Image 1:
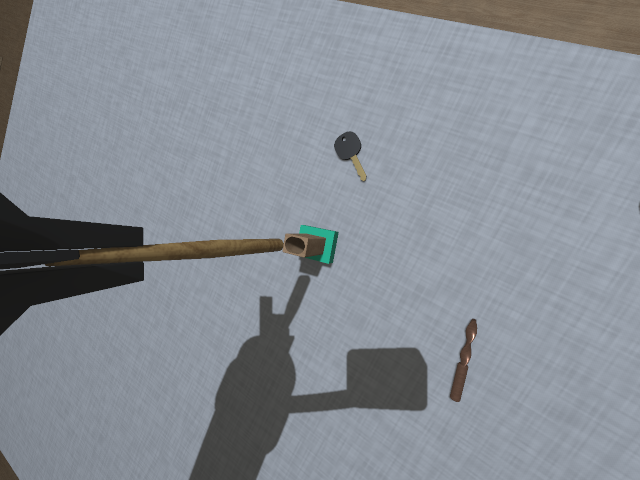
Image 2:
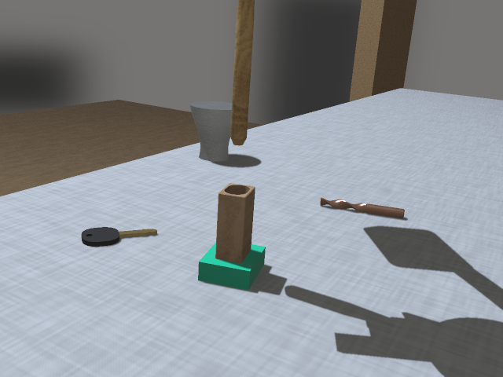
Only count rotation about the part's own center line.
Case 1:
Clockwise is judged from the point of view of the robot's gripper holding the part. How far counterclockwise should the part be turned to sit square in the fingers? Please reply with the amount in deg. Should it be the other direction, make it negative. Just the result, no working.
-6.9
